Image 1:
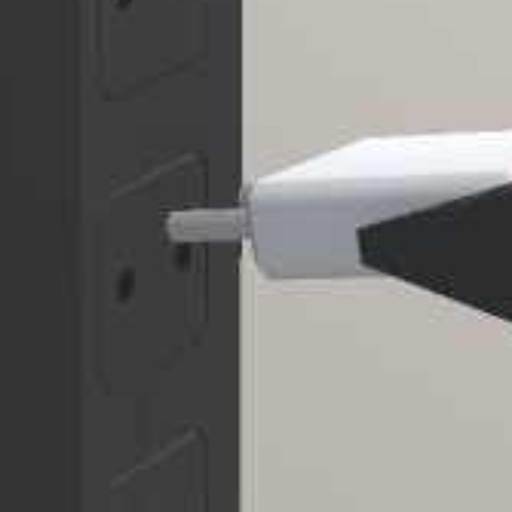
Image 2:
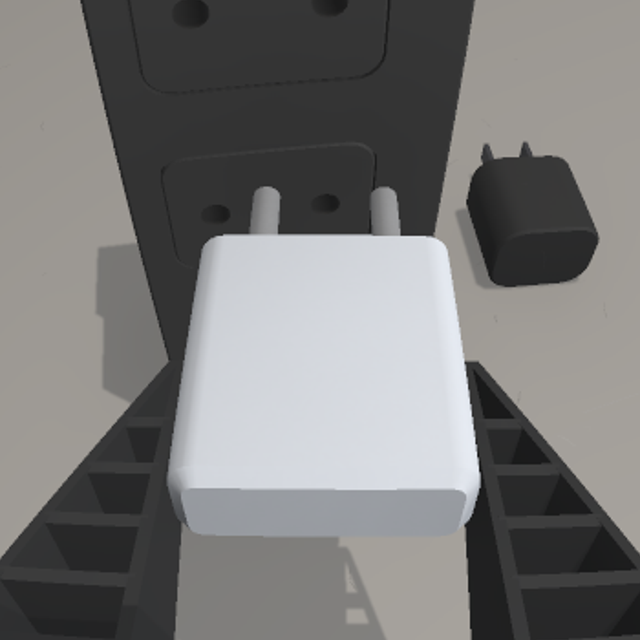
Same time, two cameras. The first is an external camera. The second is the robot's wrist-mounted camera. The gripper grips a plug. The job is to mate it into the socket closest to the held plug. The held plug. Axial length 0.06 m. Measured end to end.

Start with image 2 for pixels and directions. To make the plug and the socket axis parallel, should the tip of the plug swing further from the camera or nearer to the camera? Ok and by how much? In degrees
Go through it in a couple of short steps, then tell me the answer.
If it were straight, the plug would be seen about 47° from end-on
It's seen about 37° from end-on
Its tail end leans 47 - 37 = 10° nearer to the camera, so its tip points further from the camera
Answer: nearer, 10°

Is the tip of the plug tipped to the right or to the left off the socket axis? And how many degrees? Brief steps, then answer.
Tip at (325,195)
50 mm back along its center line: (323,446)
If it were straight, that would be at (376,477)
The difference has a component of 48.1 px to the left
At about 7.95 px/mm, that's 48.1 / 7.95 = 6.1 mm
Its tail end leans asin(6.1 / 50) = 7° that way, so its tip points to the right
Answer: right, 7°

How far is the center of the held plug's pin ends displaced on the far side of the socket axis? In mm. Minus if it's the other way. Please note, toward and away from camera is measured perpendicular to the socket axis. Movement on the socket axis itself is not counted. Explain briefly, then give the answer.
Image 2: tip at (325,195), socket at (270,209)
Image 1: tip at (209,212), socket at (155,270)
Let g be the gap along the axis, d the offset away from image 2's camera, and s the offset to the right in image 2
s ≈ 9.4 mm
In image 2 it looks -1.2 mm out along the axis: 0.74 g + 0.67 d - 0.03 s = -1.2
In image 1 it looks -9.1 mm across the axis (down is positive): 0.93 d - 0.37 s = -9.1
Solving: g = 4.2 mm, d = -6.0 mm
Answer: -6.0

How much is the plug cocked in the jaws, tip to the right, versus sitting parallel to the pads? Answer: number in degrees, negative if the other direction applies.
0
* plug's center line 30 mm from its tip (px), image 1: (390,205)
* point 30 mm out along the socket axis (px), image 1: (352,295)
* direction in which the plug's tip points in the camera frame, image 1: [-0.78, 0.07, 0.63]
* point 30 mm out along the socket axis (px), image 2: (289,355)
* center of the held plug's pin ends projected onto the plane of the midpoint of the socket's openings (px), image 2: (321,176)
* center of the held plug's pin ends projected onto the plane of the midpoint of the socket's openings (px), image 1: (181,209)

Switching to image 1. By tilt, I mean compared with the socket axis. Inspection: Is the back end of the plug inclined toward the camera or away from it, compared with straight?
The back end is inclined 10° toward the camera.

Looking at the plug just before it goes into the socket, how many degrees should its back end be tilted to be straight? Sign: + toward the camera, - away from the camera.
-10°
